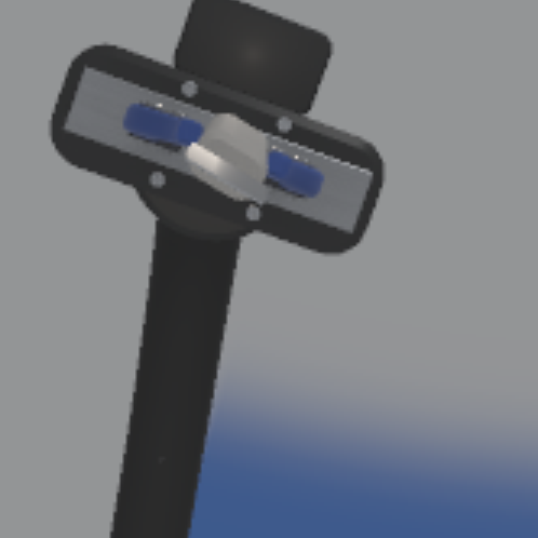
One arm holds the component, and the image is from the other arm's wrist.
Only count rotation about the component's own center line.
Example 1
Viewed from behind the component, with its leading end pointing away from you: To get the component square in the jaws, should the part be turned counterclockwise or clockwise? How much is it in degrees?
11° clockwise
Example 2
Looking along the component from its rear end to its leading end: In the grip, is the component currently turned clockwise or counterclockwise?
counterclockwise
